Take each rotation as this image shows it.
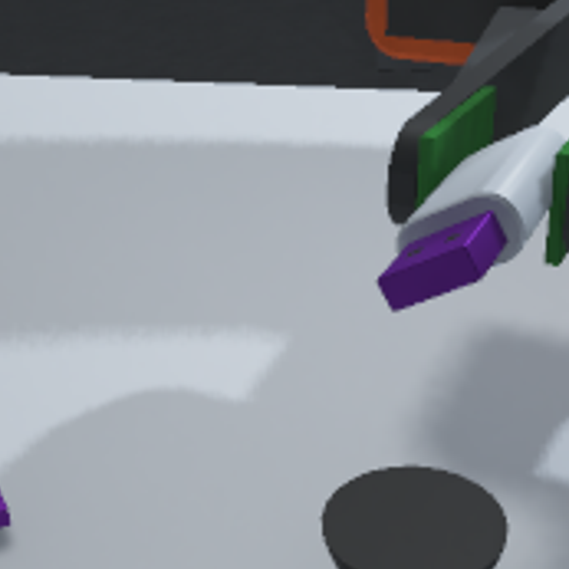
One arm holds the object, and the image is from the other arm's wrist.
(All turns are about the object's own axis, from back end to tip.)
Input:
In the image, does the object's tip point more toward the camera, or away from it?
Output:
Toward
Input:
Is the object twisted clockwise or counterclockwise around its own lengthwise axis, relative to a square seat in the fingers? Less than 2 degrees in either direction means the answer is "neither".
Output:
Counterclockwise
